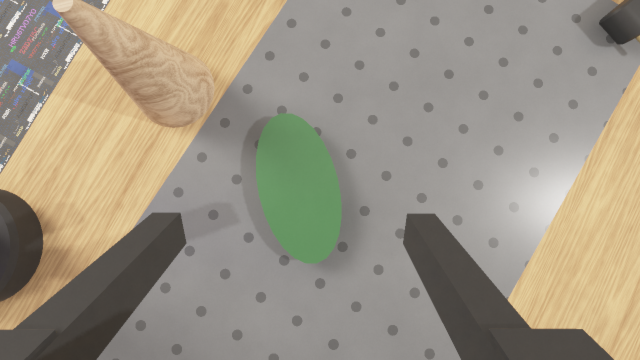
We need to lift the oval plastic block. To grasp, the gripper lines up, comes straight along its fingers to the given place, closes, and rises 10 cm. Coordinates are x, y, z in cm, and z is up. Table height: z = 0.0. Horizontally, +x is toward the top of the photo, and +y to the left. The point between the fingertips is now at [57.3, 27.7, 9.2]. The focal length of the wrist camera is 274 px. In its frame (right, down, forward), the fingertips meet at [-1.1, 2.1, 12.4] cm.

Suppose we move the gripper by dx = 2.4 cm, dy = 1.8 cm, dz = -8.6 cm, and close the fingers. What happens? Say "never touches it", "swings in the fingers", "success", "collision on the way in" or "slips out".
success

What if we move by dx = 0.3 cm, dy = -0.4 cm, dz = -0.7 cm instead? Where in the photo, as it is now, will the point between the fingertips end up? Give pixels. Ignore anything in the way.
[304, 220]

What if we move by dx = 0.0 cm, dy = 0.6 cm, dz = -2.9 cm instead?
[288, 222]

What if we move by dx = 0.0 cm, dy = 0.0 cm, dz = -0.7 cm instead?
[296, 226]
